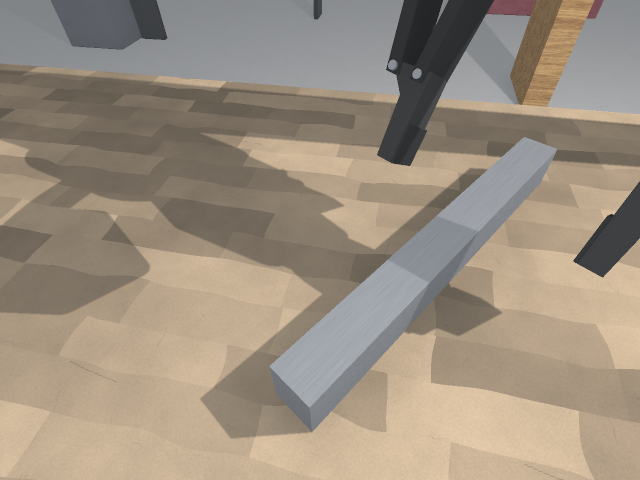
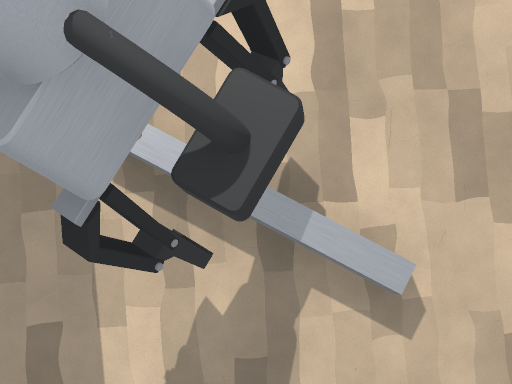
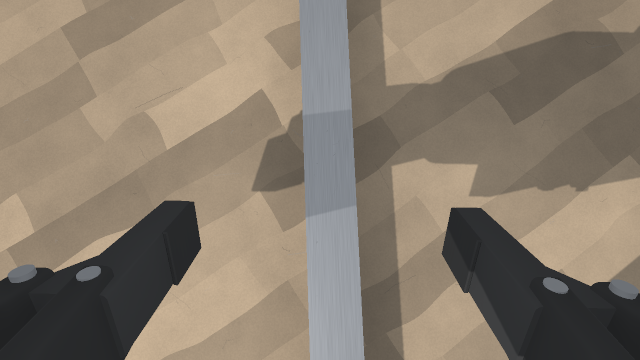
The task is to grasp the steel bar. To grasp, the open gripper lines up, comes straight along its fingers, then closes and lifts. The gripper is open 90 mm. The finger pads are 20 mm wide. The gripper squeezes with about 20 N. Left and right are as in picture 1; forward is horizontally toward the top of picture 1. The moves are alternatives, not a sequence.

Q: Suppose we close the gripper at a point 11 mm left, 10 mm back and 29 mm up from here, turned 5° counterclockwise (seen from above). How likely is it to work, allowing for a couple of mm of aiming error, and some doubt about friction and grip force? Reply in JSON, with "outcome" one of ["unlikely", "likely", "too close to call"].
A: {"outcome": "unlikely"}

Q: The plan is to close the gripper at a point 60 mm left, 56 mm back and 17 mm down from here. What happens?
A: It swings in the fingers, since they grip too far from its center of mass.

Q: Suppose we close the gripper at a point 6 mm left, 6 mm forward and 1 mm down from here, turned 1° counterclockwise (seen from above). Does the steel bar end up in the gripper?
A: No

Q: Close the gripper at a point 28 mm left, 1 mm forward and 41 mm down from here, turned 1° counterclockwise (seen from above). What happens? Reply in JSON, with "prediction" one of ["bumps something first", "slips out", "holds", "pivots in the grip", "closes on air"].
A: {"prediction": "bumps something first"}

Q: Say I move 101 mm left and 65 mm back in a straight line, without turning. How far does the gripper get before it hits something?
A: All the way

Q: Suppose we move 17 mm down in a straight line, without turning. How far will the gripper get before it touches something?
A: All the way
